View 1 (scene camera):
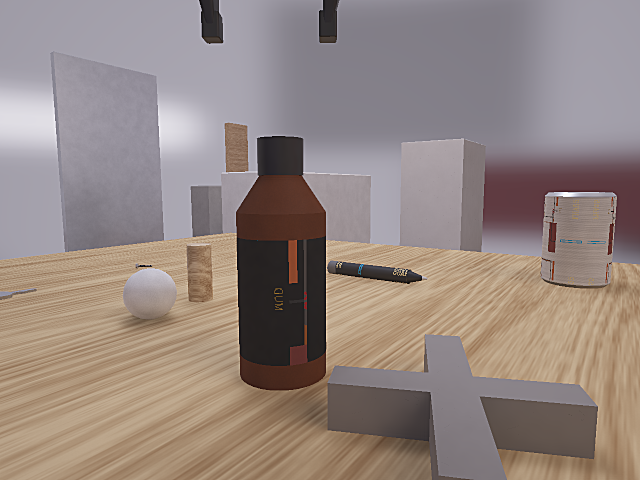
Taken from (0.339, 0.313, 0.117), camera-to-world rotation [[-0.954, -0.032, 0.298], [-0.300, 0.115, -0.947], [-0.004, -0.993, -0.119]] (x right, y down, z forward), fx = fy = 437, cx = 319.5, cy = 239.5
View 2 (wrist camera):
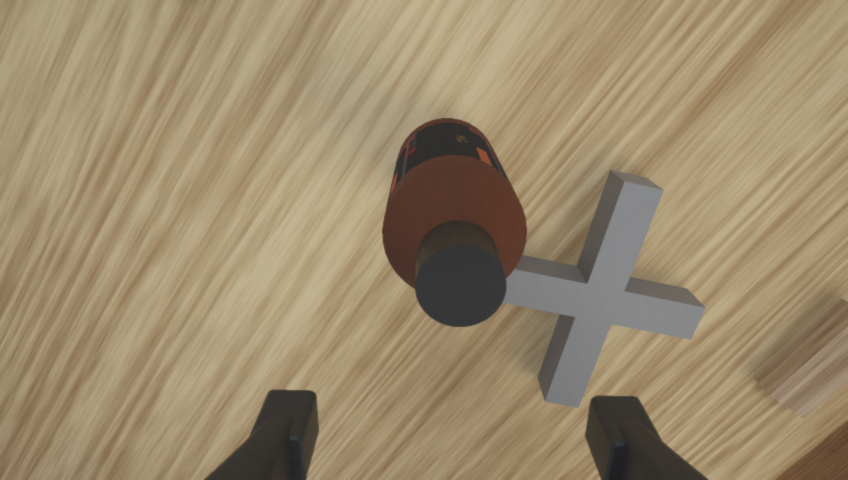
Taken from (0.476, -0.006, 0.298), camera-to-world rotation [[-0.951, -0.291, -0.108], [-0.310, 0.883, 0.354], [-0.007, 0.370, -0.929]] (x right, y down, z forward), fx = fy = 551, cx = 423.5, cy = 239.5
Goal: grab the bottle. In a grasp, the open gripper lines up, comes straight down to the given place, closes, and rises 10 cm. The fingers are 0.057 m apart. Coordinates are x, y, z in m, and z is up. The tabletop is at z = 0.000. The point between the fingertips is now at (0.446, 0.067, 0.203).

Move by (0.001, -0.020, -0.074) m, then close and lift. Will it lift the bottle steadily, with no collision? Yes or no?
No
